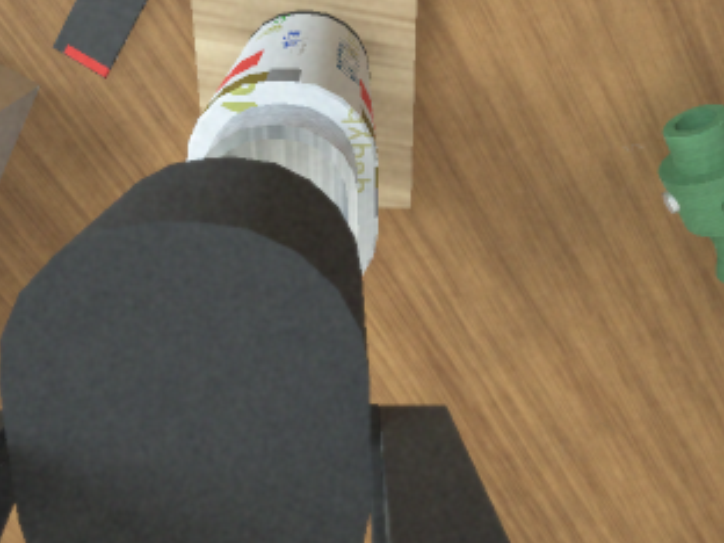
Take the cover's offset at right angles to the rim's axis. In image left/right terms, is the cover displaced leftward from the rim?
Yes
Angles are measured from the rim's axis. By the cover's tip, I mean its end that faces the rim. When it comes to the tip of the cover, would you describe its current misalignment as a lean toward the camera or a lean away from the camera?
Away
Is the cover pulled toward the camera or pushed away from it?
pulled
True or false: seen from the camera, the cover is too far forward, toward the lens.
True
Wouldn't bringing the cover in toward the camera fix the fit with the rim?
No
